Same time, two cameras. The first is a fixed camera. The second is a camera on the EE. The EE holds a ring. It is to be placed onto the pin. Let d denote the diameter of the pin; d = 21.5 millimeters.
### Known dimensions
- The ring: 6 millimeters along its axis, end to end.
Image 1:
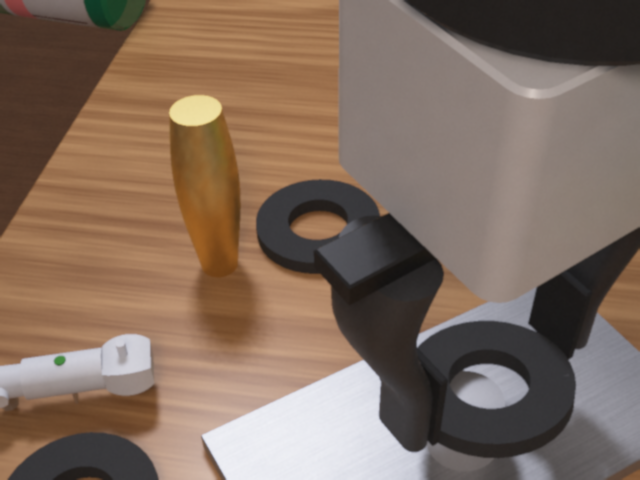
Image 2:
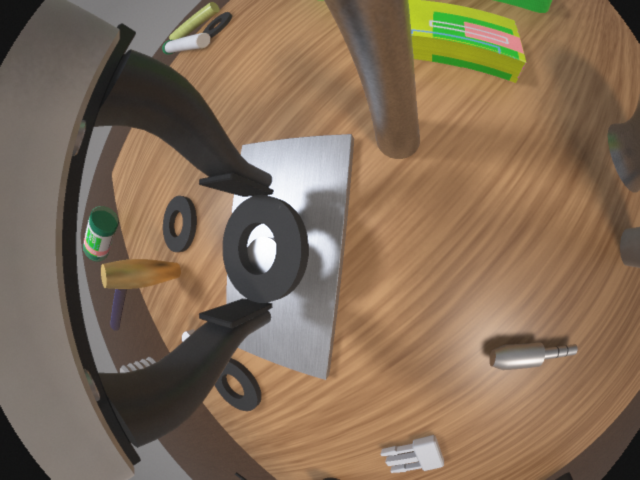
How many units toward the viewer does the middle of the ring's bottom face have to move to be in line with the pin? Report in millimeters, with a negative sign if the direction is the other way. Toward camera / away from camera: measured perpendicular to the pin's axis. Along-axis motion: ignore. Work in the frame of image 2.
-4
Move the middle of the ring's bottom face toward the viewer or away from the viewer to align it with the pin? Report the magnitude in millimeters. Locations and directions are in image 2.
away, 4 mm
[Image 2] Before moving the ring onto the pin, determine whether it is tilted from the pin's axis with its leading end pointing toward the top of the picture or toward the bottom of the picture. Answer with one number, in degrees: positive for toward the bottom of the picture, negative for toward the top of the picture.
1
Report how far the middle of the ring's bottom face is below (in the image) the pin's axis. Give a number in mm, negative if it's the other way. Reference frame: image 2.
-5
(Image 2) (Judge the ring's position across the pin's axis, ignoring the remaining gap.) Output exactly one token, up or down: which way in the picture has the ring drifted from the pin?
up
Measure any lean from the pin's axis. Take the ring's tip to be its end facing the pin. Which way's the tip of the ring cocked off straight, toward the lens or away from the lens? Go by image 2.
Toward
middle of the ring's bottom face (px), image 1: [488, 392]
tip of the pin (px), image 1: [466, 400]
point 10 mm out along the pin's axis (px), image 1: [468, 378]
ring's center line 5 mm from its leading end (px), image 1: [489, 380]
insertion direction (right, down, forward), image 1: [0.04, 0.73, 0.69]
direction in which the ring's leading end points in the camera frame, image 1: [0.09, 0.78, 0.61]
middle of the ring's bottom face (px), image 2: [264, 248]
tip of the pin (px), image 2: [262, 260]
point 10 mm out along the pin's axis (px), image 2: [248, 261]
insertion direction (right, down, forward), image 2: [0.34, 0.03, 0.94]
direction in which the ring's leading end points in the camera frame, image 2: [0.44, 0.04, 0.90]
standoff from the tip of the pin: 3 mm
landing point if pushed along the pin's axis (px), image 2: [267, 248]
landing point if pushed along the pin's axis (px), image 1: [488, 398]
